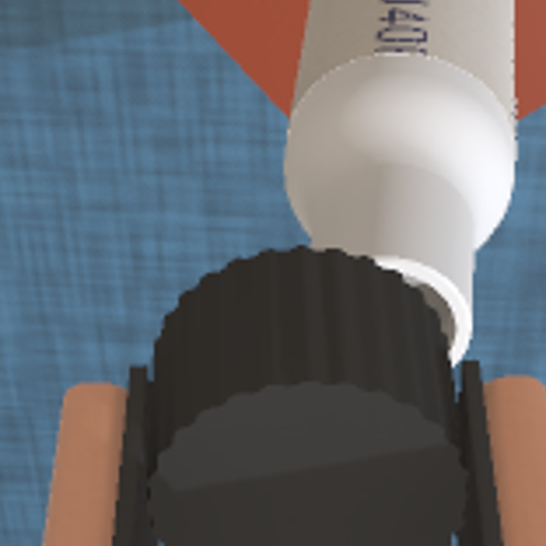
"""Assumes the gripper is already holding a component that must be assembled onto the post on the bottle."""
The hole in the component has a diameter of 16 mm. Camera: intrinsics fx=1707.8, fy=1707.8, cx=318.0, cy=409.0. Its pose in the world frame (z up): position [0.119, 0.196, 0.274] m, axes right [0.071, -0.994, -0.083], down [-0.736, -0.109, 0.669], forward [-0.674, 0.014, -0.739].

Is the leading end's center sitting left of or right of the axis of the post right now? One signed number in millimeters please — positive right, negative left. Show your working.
Leading end at [301, 365], post at [385, 327]
Gap along the axis ≈ 15.3 mm
Pushed straight on, it lands at [318, 239]
Its miss has a component of 75.9 px left
Scale that way ≈ 12.41 px/mm
Offset = 75.9 / 12.41 = 6.1 mm
So: -6.1

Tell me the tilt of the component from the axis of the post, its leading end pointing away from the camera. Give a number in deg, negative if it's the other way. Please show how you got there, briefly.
Leading end at [301, 365]
10 mm back along its center line: [306, 460]
If it were straight, that would be at [287, 461]
The difference has a component of 1.5 px closer to the camera
At about 10.55 px/mm, that's 1.5 / 10.55 = 0.1 mm
Its tail end leans asin(0.1 / 10) = 1° that way, so its leading end points farther from the camera
So: +1

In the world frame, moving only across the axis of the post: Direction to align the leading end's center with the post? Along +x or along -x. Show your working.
Move right ≈ 6.1 mm, along [0.00, -1.00, 0.00]
Move farther from the camera ≈ 8.2 mm, along [-1.00, 0.00, 0.00]
x: 6.1 × 0.0 + 8.2 × -1.0 = -8.2 mm
So: -x

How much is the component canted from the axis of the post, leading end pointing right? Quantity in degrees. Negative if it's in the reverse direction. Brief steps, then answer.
Leading end at [301, 365]
10 mm back along its center line: [306, 460]
If it were straight, that would be at [287, 461]
The difference has a component of 18.4 px right
At about 14.69 px/mm, that's 18.4 / 14.69 = 1.3 mm
Its tail end leans asin(1.3 / 10) = 7° that way, so its leading end points left
So: -7

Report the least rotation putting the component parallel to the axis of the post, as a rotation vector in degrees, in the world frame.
[-7, -1, 0]

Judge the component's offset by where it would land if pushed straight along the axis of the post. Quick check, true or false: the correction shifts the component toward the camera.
False

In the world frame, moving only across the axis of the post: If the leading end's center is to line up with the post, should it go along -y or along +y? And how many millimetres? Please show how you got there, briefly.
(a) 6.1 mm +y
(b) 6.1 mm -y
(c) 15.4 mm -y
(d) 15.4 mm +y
Move right ≈ 6.1 mm, along [0.00, -1.00, 0.00]
Move farther from the camera ≈ 8.2 mm, along [-1.00, 0.00, 0.00]
y: 6.1 × -1.0 + 8.2 × 0.0 = -6.1 mm
So: b
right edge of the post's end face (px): [470, 337]
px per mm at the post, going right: 12.2
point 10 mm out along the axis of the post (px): [378, 409]
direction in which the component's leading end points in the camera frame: [-0.04, -0.67, 0.74]
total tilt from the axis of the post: 7°
